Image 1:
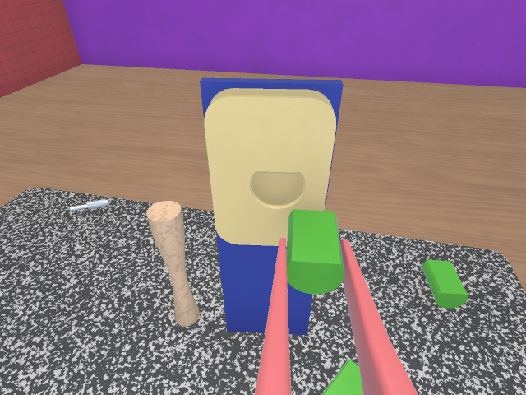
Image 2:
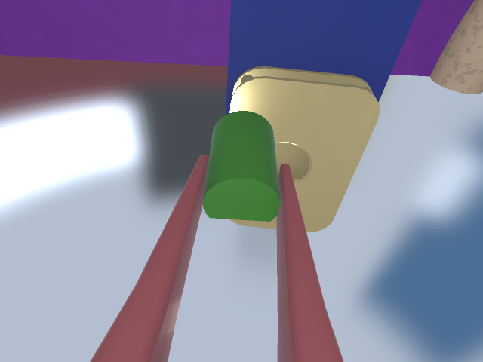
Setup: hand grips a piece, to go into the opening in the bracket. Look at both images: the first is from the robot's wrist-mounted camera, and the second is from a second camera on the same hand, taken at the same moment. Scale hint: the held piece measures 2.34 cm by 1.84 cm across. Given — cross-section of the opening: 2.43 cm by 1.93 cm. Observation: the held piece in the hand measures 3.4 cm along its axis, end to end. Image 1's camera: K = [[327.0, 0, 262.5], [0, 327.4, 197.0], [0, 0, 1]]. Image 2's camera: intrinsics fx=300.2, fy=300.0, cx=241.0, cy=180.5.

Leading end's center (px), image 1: (312, 221)
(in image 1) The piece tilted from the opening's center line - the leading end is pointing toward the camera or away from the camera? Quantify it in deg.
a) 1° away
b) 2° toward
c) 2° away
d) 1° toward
c
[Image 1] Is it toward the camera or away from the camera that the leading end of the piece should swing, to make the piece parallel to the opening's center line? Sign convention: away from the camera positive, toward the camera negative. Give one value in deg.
-2
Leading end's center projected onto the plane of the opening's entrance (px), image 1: (311, 215)
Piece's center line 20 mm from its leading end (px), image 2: (242, 173)
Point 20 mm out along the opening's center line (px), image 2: (282, 200)
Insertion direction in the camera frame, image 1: [0.05, -0.59, 0.81]
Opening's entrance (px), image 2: (280, 167)
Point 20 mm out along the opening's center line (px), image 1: (277, 213)
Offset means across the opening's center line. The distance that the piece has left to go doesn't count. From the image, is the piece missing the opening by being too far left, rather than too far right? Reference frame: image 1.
No
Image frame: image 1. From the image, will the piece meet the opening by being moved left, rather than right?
Yes
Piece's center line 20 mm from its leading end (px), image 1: (313, 249)
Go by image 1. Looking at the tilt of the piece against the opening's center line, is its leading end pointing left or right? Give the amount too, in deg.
Right, 3°
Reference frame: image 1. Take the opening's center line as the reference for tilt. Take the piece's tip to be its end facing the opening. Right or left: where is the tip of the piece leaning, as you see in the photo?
right
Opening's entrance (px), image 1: (277, 186)
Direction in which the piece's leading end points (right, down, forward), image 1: [0.10, -0.56, 0.83]
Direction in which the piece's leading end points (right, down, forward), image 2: [0.02, -0.71, 0.71]
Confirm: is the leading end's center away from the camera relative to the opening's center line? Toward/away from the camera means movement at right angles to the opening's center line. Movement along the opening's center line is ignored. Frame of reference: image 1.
Yes
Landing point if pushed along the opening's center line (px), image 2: (243, 130)
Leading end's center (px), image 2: (243, 137)
